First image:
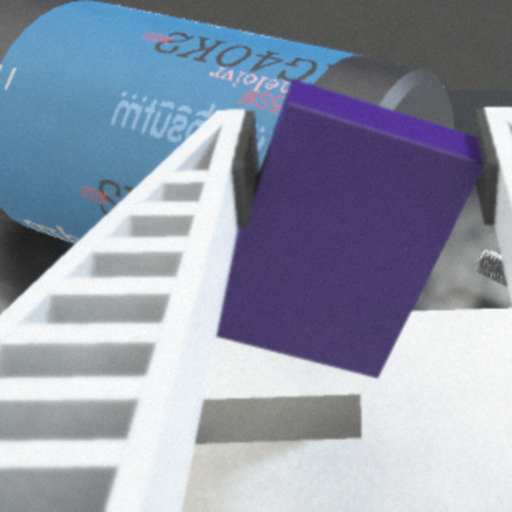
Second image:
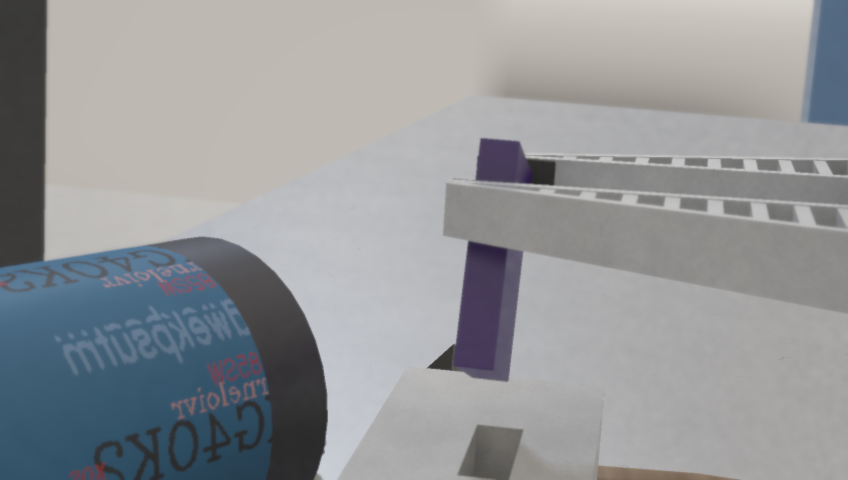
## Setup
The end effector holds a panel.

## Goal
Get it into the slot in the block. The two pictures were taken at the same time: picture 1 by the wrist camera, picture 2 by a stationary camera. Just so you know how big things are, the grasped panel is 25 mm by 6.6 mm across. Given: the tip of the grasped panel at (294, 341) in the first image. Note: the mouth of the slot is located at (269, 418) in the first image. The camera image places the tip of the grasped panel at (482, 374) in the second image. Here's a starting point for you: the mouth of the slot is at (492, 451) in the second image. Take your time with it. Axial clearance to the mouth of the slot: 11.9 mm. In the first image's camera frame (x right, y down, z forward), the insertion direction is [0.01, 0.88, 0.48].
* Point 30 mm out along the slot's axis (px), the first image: (255, 252)
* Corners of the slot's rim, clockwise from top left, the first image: (181, 399), (360, 393), (362, 438), (172, 445)
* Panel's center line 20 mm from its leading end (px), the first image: (340, 233)
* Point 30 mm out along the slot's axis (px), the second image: (504, 276)
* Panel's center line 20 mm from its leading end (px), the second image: (495, 258)
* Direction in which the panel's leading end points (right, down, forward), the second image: [-0.12, 0.98, -0.15]
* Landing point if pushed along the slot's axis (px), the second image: (477, 441)
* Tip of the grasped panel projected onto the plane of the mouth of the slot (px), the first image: (298, 401)
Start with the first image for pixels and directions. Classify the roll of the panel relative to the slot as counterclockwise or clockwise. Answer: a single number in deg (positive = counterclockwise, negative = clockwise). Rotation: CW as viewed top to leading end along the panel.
-2
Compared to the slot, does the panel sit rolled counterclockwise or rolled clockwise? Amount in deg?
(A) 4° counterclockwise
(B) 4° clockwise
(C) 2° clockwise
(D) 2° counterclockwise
C
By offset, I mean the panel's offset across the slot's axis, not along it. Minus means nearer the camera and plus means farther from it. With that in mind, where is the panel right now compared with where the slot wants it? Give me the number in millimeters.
+2.6 mm
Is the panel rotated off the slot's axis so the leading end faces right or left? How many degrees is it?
20° left
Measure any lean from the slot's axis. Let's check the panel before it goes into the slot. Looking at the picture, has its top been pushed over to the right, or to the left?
Right
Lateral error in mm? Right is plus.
4.3 mm
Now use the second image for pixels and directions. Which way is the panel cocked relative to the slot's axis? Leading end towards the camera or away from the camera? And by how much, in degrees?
20° towards
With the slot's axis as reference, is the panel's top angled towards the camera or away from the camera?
Away
